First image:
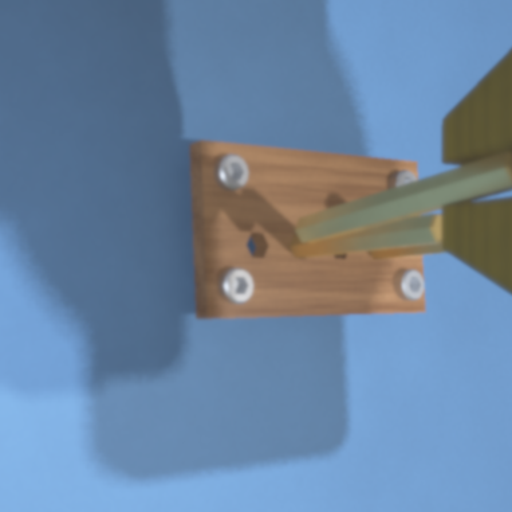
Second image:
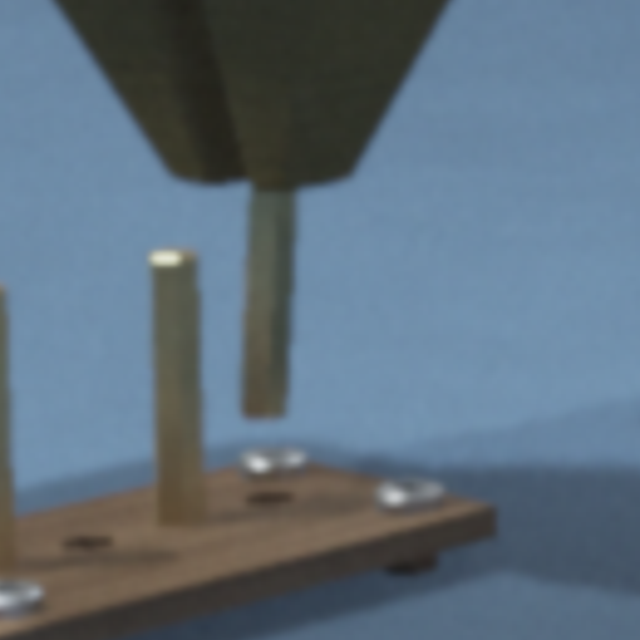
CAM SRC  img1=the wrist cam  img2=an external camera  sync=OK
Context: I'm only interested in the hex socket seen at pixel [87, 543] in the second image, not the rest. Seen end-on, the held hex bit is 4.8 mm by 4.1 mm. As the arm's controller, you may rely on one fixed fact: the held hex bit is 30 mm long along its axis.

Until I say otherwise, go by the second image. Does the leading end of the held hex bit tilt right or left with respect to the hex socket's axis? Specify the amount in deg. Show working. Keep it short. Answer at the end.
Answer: Leading end at (262, 415)
20 mm back along its center line: (272, 204)
If it were straight, that would be at (257, 199)
The difference has a component of 14.4 px right
At about 11.5 px/mm, that's 14.4 / 11.5 = 1.3 mm
Its back end leans asin(1.3 / 20) = 4° that way, so its leading end points left
=> left, 4°

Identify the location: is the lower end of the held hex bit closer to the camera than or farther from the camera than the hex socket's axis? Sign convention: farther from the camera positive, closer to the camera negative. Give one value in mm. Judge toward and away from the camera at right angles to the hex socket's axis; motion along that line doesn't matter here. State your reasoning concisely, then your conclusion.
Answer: The second image: leading end at (262, 415), hex socket at (87, 543)
The first image: leading end at (304, 230), hex socket at (339, 247)
Let g be the gap along the axis, d the offset away from the second image's camera, and s the offset to the right in the second image
s ≈ 15.3 mm
In the second image it looks 10.5 mm out along the axis: 0.97 g + 0.26 d - 0.01 s = 10.5
In the first image it looks -3.3 mm across the axis (down is positive): 0.73 d - 0.68 s = -3.3
Solving: g = 8.4 mm, d = 9.7 mm
=> 9.7

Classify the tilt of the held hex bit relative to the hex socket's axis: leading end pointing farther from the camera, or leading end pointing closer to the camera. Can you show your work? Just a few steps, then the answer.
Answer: If it were straight, the held hex bit would be seen about 77° from end-on
It's seen about 72° from end-on
Its back end leans 77 - 72 = 5° closer to the camera, so its leading end points farther from the camera
=> farther
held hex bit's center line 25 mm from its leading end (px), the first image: (470, 182)
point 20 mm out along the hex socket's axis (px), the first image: (454, 233)
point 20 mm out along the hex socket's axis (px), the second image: (81, 320)
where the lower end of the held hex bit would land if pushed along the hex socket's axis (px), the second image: (264, 504)
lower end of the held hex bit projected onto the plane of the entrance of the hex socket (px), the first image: (264, 237)

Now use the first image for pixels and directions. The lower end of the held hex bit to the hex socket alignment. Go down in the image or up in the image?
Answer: down

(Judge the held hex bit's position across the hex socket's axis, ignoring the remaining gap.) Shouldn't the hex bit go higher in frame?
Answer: No
